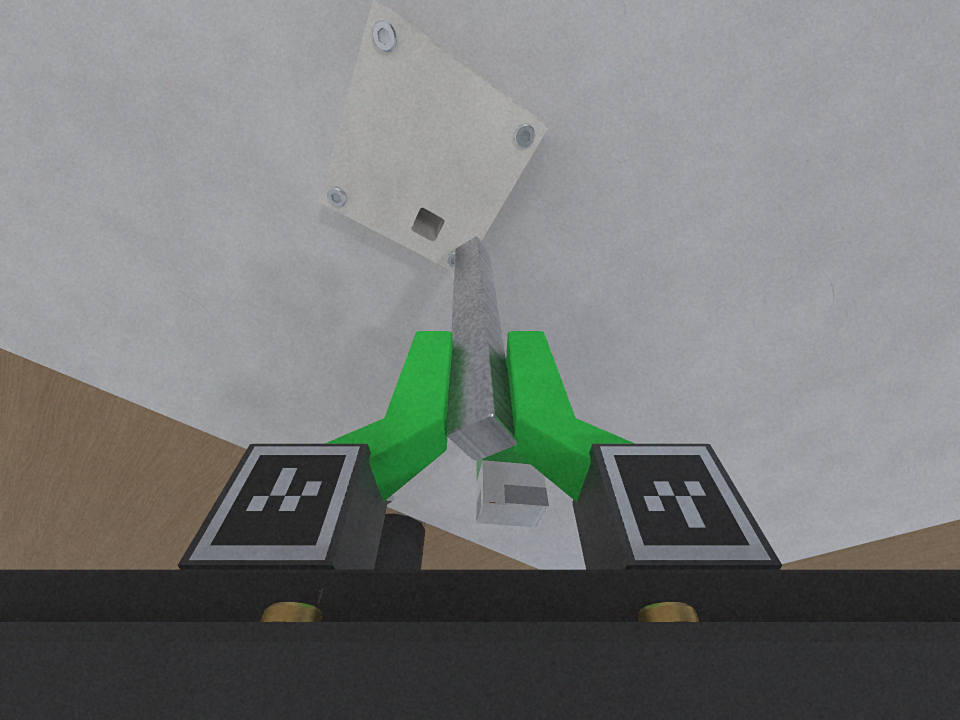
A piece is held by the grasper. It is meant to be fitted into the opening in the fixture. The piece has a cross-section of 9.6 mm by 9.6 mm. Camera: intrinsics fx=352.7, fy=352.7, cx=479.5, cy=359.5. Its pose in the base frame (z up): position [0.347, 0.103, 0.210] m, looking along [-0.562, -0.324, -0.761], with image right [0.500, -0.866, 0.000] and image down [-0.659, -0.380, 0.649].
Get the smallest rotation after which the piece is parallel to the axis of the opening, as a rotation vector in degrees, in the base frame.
[-1, -2, 0]
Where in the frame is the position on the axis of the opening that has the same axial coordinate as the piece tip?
[422, 241]
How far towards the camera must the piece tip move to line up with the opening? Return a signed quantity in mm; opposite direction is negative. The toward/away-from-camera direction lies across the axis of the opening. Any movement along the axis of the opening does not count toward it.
0.4
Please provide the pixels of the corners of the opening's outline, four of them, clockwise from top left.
[421, 206], [445, 220], [434, 242], [410, 230]
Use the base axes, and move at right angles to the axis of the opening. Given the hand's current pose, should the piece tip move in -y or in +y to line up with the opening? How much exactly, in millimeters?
+y, 17.2 mm
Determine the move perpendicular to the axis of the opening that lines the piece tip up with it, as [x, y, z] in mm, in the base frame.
[-4.9, 17.2, 0.0]
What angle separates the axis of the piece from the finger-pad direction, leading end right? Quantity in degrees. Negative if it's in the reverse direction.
-2
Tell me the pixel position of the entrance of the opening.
[427, 225]
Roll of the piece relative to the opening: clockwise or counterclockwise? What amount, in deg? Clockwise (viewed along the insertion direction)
Clockwise, 28°
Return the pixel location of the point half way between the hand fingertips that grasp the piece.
[479, 348]
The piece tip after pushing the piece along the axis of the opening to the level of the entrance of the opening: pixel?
[473, 236]
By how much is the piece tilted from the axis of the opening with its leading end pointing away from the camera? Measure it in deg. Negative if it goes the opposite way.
2
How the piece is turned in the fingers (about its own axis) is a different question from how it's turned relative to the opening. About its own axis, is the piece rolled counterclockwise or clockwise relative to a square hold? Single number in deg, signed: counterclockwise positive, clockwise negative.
32
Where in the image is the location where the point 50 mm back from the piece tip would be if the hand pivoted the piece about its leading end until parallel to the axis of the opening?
[469, 337]
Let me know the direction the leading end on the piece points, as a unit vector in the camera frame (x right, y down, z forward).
[-0.04, -0.63, 0.78]
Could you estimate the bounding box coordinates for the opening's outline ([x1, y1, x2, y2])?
[410, 206, 445, 242]
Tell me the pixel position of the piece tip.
[472, 253]
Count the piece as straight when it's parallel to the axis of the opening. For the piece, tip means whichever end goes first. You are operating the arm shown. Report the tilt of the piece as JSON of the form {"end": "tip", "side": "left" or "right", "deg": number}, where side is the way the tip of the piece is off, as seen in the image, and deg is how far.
{"end": "tip", "side": "left", "deg": 2}
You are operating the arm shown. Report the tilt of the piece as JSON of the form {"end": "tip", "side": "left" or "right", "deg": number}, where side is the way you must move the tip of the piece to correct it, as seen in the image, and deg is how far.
{"end": "tip", "side": "right", "deg": 2}
